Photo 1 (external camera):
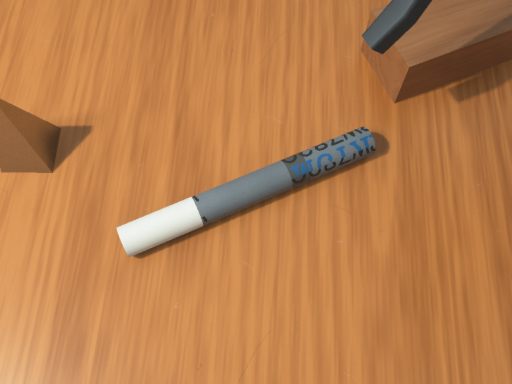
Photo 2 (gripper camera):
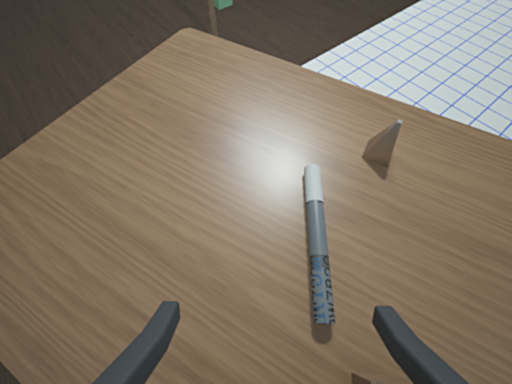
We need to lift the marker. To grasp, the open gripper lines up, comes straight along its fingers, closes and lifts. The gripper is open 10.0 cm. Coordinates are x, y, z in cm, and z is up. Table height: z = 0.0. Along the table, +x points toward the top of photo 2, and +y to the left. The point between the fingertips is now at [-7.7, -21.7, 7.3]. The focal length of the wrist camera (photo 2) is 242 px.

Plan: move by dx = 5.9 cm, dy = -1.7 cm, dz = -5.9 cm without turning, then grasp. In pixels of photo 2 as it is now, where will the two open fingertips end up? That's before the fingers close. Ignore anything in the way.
[229, 237] and [347, 239]

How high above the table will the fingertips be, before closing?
1.4 cm

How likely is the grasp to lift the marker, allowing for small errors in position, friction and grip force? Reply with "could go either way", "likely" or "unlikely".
could go either way

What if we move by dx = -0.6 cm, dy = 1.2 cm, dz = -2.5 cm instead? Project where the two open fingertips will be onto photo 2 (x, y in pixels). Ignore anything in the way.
[169, 324] and [337, 327]

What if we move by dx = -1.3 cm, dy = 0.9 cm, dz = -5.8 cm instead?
[186, 336] and [329, 339]

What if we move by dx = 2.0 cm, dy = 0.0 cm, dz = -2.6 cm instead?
[195, 278] and [349, 282]

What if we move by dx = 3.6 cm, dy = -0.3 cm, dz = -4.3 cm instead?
[206, 260] and [340, 263]

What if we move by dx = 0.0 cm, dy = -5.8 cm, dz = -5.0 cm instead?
[282, 315] and [425, 318]

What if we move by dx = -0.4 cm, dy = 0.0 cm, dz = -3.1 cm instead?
[193, 320] and [353, 323]

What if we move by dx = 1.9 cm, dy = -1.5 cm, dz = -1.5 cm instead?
[215, 277] and [379, 281]
